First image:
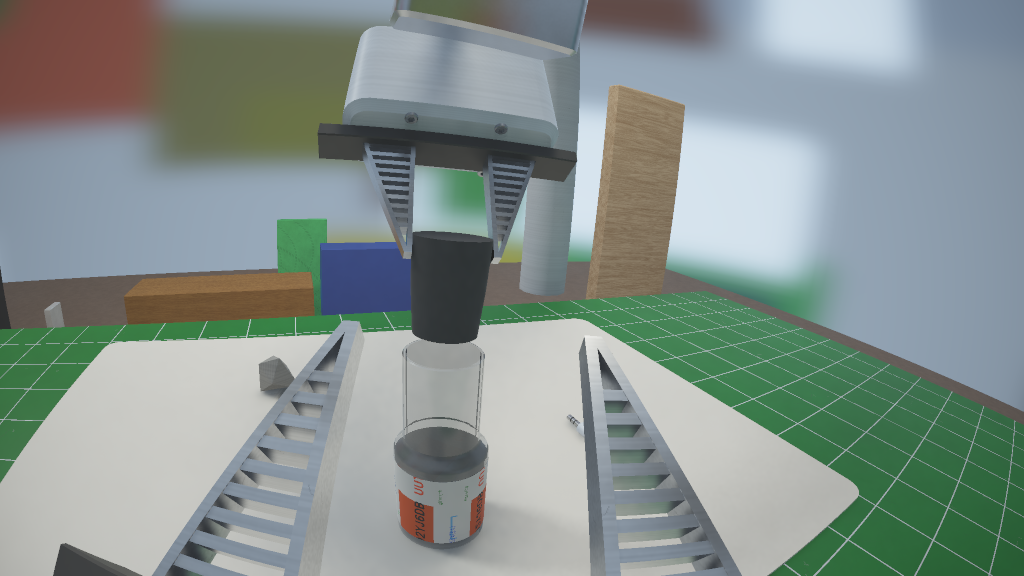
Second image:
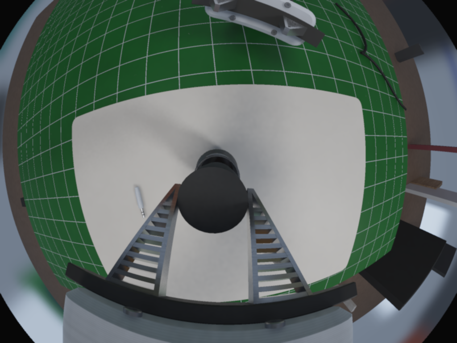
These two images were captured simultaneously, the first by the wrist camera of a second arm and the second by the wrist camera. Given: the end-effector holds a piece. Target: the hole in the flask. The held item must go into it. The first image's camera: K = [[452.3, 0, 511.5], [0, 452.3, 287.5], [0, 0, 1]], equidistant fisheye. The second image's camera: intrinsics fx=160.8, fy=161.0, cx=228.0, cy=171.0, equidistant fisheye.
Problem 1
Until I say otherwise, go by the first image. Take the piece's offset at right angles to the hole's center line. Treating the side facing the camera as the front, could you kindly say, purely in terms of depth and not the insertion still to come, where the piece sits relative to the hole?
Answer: Behind it
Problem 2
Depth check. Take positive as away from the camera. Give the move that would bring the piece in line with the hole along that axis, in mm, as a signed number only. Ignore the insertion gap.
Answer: -1.0
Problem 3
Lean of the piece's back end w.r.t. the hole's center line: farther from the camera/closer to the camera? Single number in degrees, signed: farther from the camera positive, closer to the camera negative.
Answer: 3
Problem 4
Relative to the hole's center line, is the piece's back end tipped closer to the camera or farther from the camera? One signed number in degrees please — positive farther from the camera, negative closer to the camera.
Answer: 3
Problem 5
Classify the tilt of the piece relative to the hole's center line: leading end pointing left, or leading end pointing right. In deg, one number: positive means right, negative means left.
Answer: -2
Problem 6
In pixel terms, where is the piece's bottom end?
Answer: [444, 332]
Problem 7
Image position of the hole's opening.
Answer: [443, 352]
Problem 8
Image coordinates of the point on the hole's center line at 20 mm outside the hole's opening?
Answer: [445, 299]
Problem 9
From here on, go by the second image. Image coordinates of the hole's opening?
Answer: [216, 178]
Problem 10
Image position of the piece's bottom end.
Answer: [216, 181]
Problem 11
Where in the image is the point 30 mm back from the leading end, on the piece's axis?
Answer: [213, 199]
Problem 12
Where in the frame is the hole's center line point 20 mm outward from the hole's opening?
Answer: [216, 184]
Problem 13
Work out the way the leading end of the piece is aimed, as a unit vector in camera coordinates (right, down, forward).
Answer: [-0.03, -0.17, 0.98]
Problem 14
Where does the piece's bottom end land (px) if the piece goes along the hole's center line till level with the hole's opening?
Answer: [216, 179]
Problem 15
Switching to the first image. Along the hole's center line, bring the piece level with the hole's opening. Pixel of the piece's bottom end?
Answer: [444, 351]
